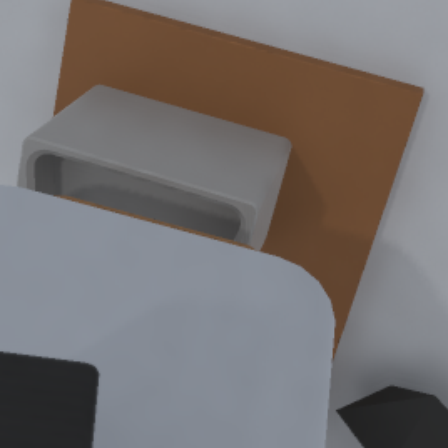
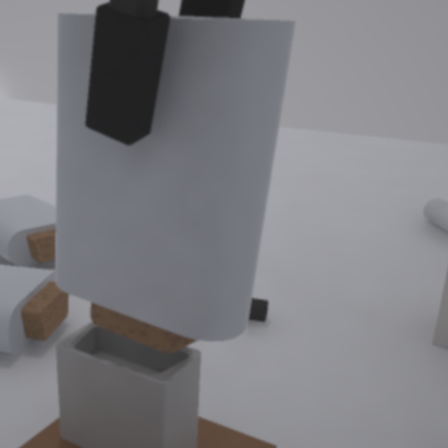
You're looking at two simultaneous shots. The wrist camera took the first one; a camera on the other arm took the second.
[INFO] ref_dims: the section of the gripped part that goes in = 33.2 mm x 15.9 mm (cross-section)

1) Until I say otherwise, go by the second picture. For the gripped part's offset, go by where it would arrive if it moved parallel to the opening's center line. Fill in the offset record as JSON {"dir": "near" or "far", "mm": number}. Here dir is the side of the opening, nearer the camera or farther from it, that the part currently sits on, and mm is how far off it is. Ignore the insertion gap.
{"dir": "near", "mm": 3}
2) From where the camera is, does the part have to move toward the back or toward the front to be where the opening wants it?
back
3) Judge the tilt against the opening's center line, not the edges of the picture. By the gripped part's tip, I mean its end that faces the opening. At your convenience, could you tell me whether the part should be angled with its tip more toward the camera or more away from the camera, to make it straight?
Toward
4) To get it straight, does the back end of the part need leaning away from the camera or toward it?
Away from the camera
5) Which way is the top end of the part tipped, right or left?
It's tipped right.
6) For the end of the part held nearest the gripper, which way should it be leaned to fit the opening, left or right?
left
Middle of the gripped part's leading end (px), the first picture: x=146, y=264
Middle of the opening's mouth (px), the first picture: x=127, y=230
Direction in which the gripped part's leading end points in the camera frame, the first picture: [0.18, -0.43, 0.88]
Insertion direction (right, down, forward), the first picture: [0.25, -0.41, 0.88]
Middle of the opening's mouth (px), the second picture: x=126, y=347
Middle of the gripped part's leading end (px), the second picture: x=143, y=327
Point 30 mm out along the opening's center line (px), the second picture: x=126, y=251
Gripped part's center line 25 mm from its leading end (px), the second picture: x=149, y=246
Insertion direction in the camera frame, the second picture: [0.03, 0.93, 0.37]
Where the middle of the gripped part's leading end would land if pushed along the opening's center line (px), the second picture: x=142, y=353
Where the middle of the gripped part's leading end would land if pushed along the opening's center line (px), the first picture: x=161, y=243
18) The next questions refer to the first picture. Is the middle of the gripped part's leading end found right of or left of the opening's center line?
Right
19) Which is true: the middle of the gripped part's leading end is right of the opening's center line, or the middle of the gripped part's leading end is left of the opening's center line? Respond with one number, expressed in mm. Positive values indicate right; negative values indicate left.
6
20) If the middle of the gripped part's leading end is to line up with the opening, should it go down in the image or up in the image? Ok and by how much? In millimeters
2 mm up
